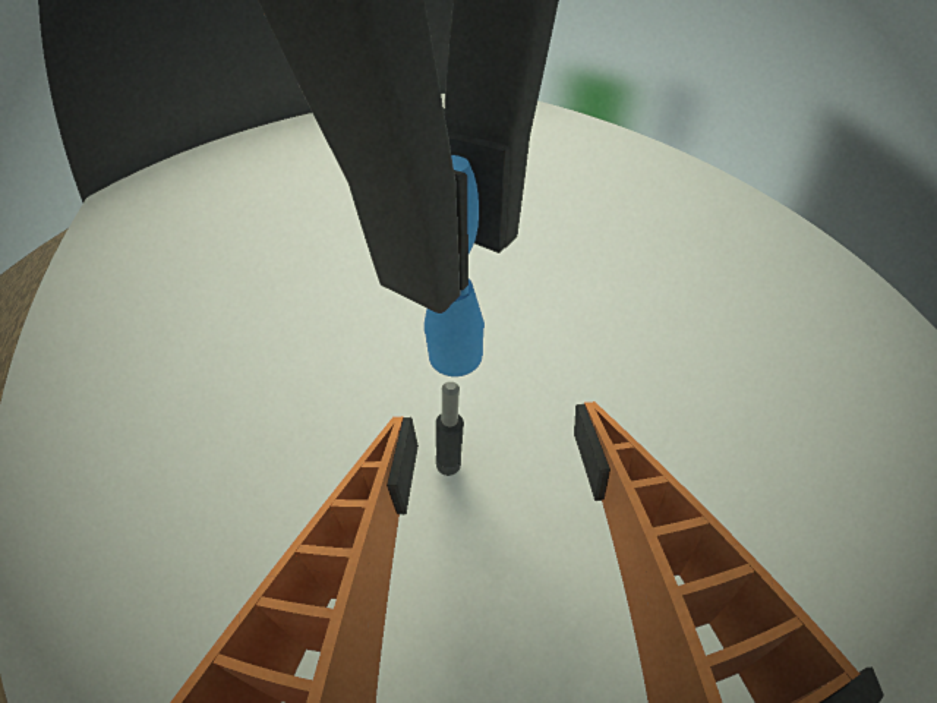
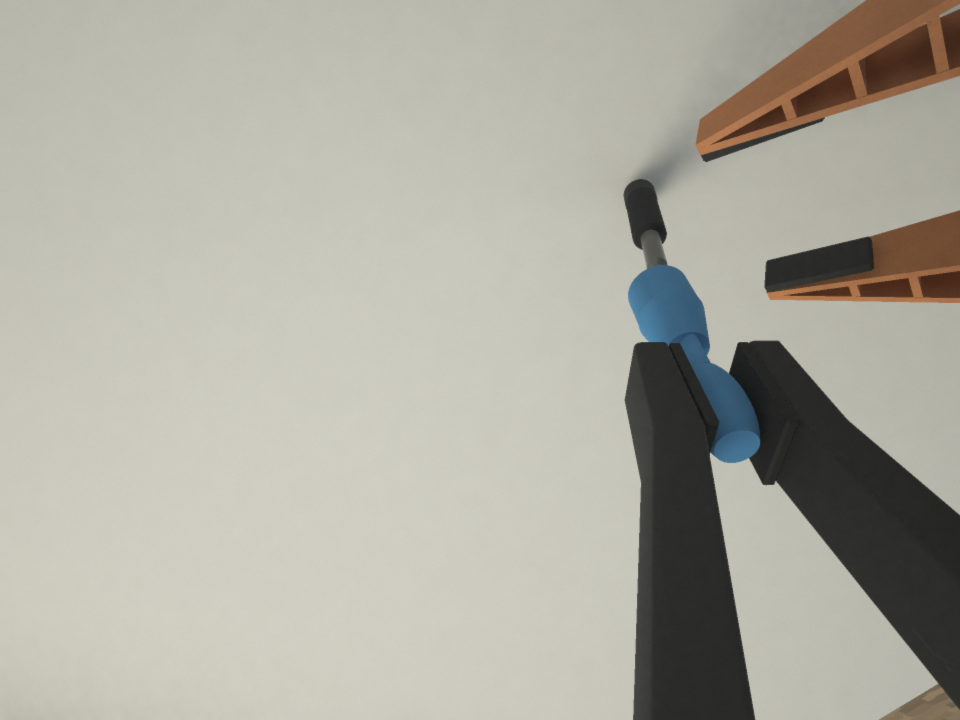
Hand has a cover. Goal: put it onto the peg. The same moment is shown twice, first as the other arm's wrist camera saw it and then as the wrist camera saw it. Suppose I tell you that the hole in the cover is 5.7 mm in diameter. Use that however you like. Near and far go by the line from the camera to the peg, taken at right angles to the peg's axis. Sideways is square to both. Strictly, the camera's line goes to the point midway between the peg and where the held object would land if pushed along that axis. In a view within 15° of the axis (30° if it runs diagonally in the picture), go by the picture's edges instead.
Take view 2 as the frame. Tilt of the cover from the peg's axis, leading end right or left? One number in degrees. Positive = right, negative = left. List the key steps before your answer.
Leading end at (657, 291)
50 mm back along its center line: (728, 431)
If it were straight, that would be at (690, 432)
The difference has a component of 37.7 px right
At about 5.9 px/mm, that's 37.7 / 5.9 = 6.4 mm
Its rear end leans asin(6.4 / 50) = 7° that way, so its leading end points left
=> -7
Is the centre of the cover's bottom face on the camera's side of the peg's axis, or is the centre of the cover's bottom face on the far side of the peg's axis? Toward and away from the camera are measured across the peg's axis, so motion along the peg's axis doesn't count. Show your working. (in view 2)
View 2: leading end at (657, 291), peg at (657, 268)
View 1: leading end at (455, 354), peg at (450, 385)
Let g be the gap along the axis, d the offset away from view 2's camera, and s the offset to the right in view 2
s ≈ -1.3 mm
In view 2 it looks 5.2 mm out along the axis: 0.49 g + 0.87 d + 0.01 s = 5.2
In view 1 it looks 1.0 mm across the axis (right is positive): -0.97 d - 0.22 s = 1.0
Solving: g = 11.9 mm, d = -0.7 mm
=> camera's side
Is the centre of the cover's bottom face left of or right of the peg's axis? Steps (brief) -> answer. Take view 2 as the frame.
Leading end at (657, 291), peg at (657, 268)
Gap along the axis ≈ 12.0 mm
Pushed straight on, it lands at (652, 267)
Its miss has a component of 5.2 px left
Scale that way ≈ 4.05 px/mm
Offset = 5.2 / 4.05 = 1.3 mm
=> left
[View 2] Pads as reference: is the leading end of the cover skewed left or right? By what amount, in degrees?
0°
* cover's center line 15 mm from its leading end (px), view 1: (453, 317)
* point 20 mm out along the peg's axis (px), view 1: (452, 336)
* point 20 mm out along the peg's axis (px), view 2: (667, 309)
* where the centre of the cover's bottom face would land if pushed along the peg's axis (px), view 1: (454, 383)
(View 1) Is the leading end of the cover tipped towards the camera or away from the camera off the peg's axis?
away
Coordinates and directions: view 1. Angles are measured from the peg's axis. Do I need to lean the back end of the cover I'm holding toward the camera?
No.
